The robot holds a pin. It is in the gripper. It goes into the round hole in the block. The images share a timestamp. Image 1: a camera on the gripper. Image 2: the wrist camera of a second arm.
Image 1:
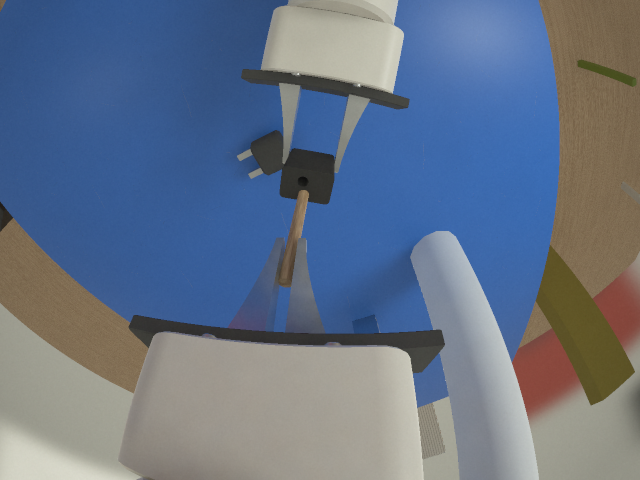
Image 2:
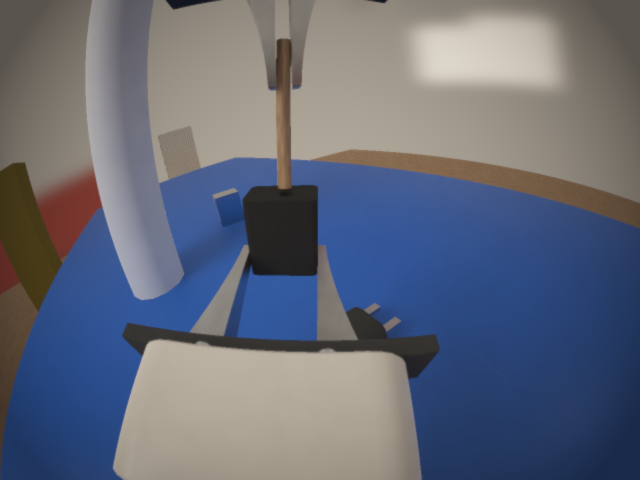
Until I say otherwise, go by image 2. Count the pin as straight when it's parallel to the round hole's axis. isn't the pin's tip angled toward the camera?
yes
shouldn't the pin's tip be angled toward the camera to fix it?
no
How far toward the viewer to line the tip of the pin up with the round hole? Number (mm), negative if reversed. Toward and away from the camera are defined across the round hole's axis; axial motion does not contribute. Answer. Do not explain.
+7.4
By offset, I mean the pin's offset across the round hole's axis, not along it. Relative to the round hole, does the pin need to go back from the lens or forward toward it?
Forward toward the lens, 7.4 mm.
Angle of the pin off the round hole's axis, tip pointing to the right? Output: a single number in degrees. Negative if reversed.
-1.0
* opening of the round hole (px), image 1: [302, 181]
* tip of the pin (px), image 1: [303, 194]
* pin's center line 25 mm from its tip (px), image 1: [297, 222]
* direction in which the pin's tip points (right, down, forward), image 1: [0.07, -0.67, 0.74]
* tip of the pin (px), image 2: [284, 187]
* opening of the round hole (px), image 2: [286, 193]
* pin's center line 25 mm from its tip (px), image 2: [283, 126]
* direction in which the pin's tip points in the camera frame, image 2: [0.00, 0.92, 0.38]
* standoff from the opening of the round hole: 0.4 mm
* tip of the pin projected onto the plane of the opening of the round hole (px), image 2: [284, 188]
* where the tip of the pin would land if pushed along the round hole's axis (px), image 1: [303, 193]
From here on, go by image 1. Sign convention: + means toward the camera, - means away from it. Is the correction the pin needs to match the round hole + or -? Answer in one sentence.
The correction is +.
